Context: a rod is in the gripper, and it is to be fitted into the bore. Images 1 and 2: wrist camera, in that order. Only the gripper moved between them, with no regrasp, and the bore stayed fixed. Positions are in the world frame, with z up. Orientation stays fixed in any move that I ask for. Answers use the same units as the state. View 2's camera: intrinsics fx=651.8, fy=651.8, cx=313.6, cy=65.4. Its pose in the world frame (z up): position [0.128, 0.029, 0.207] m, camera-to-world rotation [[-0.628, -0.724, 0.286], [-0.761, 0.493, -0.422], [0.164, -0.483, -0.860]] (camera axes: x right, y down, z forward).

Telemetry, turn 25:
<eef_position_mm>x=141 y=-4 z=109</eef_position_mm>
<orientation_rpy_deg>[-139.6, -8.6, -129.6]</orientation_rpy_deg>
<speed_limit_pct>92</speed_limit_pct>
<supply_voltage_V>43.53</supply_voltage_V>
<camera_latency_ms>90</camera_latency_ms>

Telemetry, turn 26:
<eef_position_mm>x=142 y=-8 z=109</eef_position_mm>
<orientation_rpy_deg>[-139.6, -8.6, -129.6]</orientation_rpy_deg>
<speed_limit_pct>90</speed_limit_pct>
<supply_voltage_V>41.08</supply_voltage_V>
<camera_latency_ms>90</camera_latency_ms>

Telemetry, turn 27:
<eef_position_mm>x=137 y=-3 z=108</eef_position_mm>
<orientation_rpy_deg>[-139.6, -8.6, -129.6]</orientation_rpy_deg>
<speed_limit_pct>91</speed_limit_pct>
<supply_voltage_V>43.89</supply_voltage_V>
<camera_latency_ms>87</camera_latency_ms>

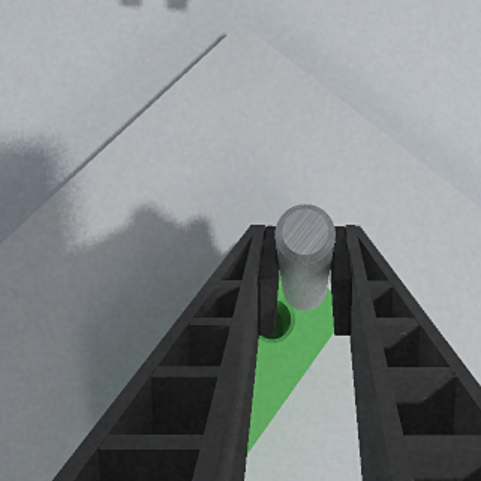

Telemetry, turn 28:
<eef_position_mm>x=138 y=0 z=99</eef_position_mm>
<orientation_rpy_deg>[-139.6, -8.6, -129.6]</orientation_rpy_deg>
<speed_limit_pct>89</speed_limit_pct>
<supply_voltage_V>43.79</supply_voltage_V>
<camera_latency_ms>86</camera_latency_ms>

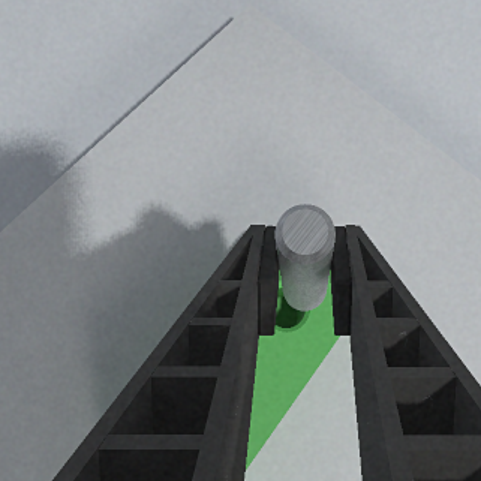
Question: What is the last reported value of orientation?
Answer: [-139.6, -8.6, -129.6]
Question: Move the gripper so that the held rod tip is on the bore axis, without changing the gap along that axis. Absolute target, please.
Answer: x=139 y=-1 z=99
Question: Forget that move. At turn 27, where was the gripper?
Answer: x=137 y=-3 z=108
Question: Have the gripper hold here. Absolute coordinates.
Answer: x=138 y=0 z=99
